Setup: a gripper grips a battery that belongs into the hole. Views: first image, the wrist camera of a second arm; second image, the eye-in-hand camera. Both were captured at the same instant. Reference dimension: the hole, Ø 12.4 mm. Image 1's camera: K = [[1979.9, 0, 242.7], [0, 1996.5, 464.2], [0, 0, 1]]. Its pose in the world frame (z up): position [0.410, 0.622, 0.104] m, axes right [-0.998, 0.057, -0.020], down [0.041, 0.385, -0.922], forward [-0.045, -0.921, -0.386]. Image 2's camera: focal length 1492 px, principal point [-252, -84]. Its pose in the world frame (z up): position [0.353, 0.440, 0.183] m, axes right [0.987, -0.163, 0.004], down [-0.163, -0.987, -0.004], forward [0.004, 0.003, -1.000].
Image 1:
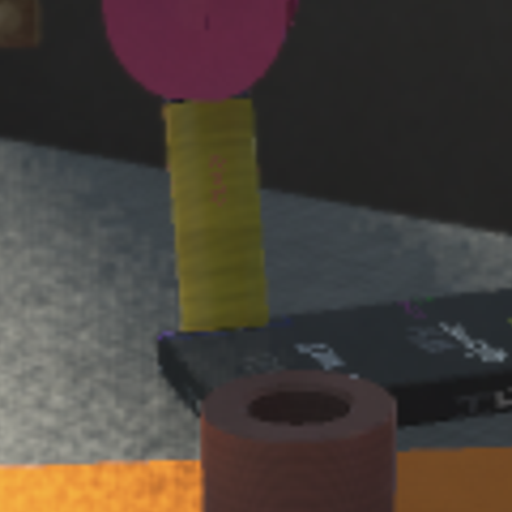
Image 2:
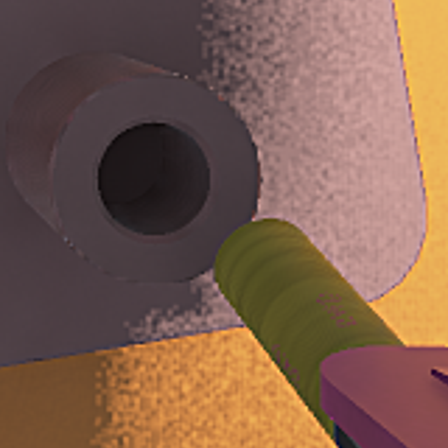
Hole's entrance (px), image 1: [298, 403]
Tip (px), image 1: [225, 330]
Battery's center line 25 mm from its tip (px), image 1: [209, 119]
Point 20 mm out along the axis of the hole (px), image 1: [296, 237]
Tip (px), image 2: [261, 261]
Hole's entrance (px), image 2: [155, 180]
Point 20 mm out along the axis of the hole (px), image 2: [214, 216]
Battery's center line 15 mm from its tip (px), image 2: [328, 342]
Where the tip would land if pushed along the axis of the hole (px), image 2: [241, 248]
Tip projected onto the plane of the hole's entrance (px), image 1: [227, 379]
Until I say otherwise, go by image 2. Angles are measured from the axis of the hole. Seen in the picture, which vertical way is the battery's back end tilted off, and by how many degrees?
Down, 17°
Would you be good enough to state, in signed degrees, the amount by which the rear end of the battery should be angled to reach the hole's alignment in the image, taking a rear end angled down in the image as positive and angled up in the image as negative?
-17°
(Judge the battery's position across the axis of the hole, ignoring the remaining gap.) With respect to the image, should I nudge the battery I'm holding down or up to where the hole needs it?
up
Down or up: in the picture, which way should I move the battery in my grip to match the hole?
up
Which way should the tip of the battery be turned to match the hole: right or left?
Right
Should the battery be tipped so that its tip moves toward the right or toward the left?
Its tip should move toward the right.
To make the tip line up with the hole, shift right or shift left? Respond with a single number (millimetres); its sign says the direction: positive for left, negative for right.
9
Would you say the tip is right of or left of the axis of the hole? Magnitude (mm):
Right, 9 mm
